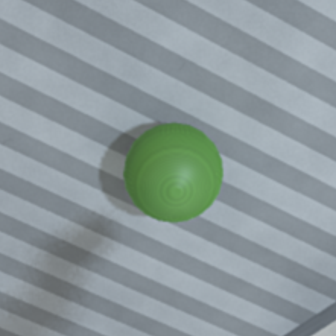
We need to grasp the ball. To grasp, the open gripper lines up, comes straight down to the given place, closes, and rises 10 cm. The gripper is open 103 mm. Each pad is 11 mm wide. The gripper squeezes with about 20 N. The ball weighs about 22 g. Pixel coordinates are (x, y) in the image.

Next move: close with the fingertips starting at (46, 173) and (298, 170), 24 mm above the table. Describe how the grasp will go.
It's held firmly, and lifts cleanly.
